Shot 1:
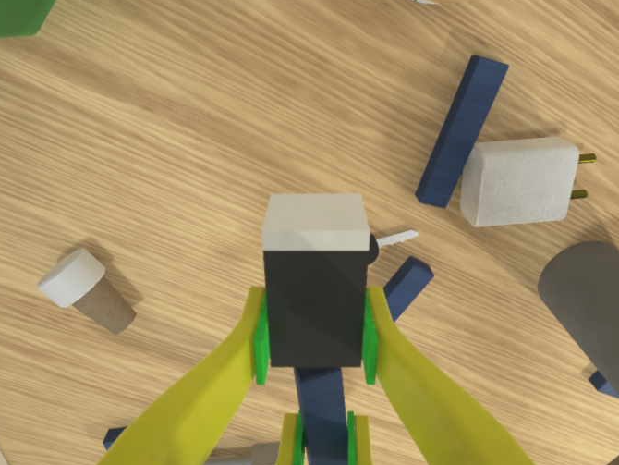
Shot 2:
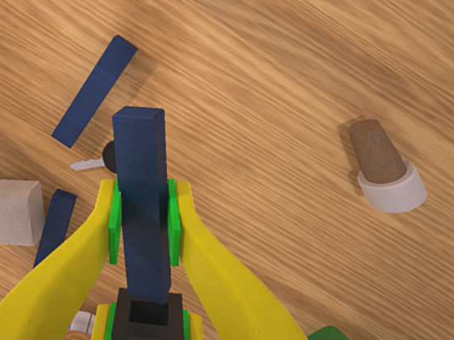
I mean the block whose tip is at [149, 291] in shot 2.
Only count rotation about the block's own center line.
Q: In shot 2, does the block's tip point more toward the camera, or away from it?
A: Away

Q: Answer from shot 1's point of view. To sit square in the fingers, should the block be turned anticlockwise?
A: No

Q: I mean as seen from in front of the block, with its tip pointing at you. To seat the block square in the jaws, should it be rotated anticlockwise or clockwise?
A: Clockwise

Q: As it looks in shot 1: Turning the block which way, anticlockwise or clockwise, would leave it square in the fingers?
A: Clockwise

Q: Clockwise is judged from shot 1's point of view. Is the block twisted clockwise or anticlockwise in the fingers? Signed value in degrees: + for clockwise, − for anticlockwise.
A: -20
